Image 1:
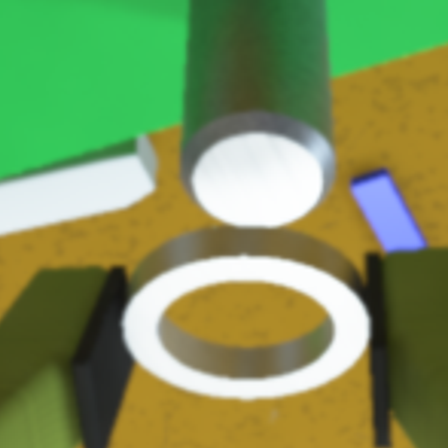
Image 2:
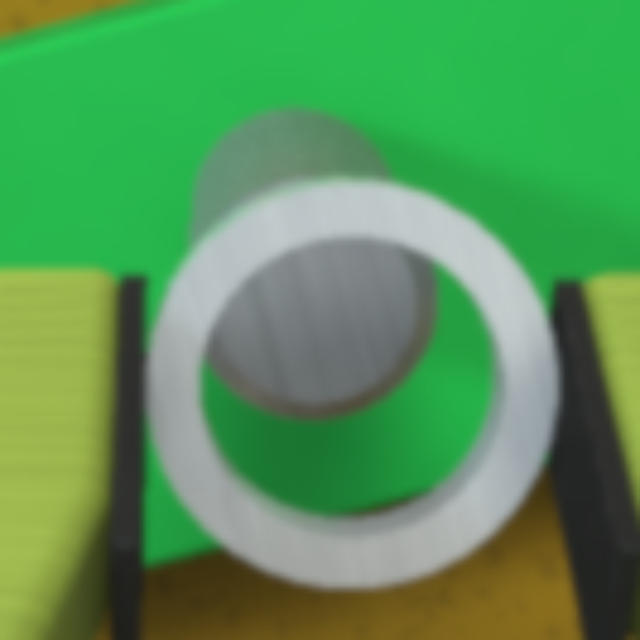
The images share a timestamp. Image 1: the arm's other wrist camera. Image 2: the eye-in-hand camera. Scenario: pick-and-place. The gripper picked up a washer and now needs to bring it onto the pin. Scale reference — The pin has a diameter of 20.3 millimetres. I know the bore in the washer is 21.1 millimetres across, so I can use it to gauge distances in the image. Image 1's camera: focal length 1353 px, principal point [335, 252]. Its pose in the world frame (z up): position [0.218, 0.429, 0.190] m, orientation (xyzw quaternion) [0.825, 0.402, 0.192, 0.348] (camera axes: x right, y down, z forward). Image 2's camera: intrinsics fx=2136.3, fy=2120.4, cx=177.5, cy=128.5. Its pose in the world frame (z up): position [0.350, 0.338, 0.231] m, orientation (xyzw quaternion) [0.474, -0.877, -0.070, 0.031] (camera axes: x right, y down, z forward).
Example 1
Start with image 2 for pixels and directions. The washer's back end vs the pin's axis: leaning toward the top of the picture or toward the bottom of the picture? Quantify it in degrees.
up, 5 degrees

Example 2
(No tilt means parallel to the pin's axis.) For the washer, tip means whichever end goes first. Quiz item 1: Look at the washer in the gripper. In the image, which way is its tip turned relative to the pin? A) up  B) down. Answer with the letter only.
B

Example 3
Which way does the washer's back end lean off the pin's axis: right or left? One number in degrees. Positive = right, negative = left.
1

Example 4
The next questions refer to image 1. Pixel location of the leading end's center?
[247, 297]

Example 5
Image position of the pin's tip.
[257, 181]

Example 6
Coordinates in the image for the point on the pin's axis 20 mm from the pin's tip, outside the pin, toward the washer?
[257, 298]

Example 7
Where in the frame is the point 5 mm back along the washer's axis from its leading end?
[246, 331]

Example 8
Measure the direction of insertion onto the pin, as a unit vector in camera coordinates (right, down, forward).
[-0.04, -0.73, 0.68]

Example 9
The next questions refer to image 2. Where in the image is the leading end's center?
[346, 373]

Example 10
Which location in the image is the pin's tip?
[315, 305]

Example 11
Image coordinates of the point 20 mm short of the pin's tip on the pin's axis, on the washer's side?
[329, 371]

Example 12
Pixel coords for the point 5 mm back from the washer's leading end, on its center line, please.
[351, 386]

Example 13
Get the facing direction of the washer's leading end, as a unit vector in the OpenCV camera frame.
[0.00, -0.06, 1.00]

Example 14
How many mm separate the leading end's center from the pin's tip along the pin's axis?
19.9 mm

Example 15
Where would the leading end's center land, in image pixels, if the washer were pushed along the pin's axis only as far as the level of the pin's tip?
[329, 308]

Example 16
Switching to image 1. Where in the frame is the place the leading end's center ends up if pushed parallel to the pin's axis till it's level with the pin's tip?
[248, 181]

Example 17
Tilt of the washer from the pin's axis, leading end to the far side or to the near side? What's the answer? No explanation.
near side
